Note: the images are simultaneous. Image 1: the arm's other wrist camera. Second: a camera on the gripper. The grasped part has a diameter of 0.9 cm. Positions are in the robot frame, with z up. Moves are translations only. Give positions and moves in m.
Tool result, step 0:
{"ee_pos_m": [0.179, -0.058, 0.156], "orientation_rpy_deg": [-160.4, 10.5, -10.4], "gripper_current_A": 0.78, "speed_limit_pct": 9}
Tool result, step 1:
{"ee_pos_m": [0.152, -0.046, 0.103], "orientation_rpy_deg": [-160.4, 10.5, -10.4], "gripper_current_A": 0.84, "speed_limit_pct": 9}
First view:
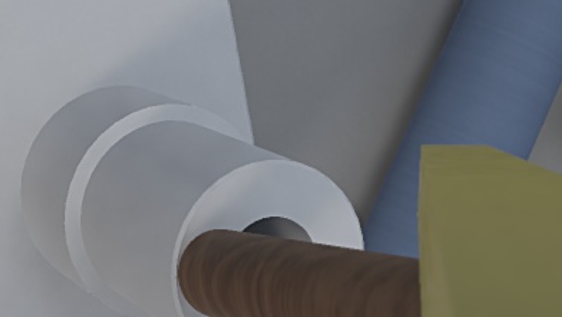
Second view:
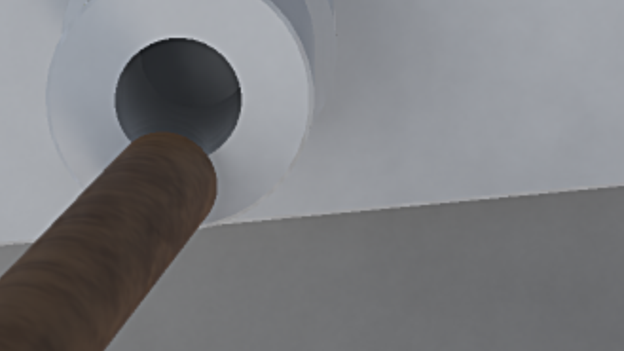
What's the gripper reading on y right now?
-0.046
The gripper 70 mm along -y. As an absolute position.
[0.152, -0.116, 0.103]
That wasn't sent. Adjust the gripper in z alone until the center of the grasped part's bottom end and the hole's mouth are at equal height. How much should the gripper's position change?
[0.000, 0.000, -0.002]
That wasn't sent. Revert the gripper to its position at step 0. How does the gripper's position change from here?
[0.027, -0.012, 0.053]
